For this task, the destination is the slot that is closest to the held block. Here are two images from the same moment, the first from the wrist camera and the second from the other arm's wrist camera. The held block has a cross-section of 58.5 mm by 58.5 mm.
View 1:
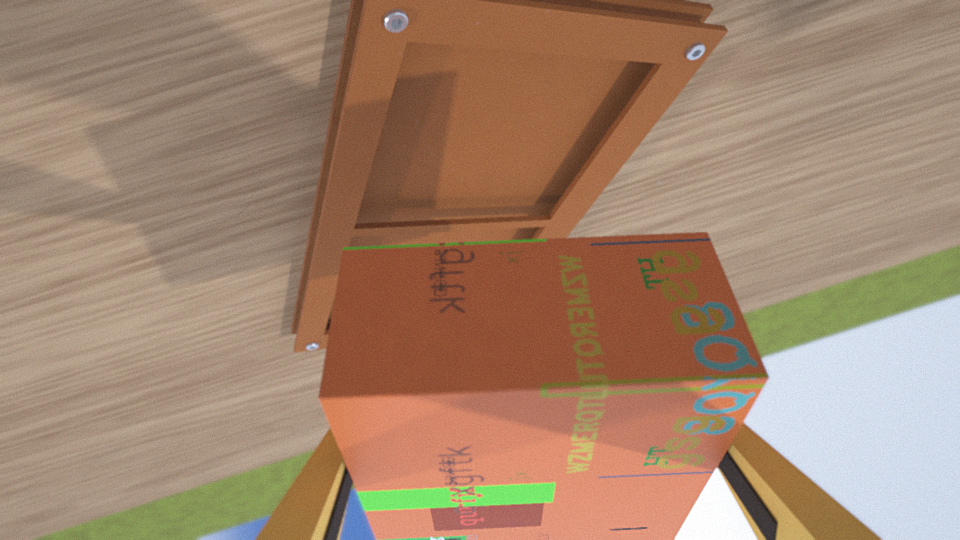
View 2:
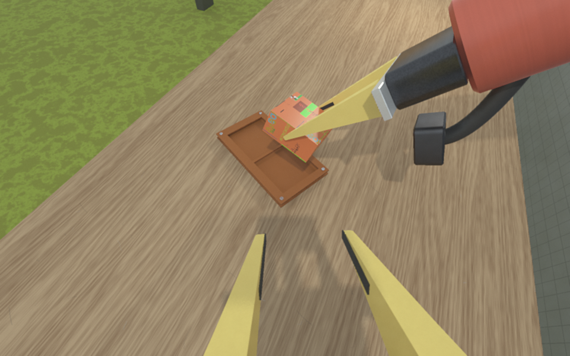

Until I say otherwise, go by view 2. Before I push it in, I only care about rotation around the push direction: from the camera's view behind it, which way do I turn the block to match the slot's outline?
Clockwise

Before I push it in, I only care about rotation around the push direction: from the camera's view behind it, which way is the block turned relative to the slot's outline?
Counterclockwise

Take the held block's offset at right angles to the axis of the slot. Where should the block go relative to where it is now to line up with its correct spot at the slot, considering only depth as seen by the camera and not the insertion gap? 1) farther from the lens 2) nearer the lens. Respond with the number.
2

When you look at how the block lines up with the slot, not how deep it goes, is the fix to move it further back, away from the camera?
No

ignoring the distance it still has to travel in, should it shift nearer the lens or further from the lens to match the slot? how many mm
nearer the lens, 7 mm

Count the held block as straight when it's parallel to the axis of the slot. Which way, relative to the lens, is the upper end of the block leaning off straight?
Away from the lens

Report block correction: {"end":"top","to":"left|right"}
{"end":"top","to":"left"}

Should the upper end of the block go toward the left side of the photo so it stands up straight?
Yes

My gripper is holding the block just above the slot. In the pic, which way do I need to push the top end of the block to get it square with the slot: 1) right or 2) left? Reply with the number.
2

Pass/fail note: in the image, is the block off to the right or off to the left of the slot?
Off to the right
